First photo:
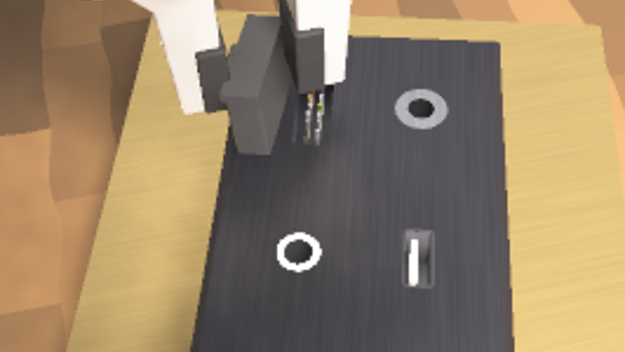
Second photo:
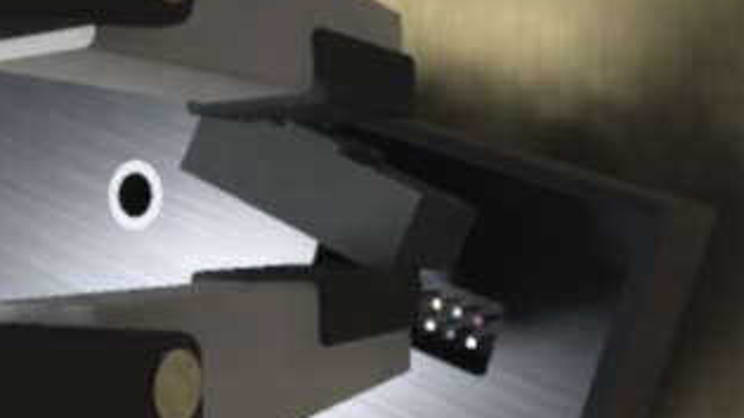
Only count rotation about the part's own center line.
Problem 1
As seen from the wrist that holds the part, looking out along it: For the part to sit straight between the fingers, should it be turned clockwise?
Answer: no
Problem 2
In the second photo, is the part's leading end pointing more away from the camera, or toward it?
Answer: away
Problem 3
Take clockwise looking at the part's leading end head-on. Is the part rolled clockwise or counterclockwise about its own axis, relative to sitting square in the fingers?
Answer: counterclockwise
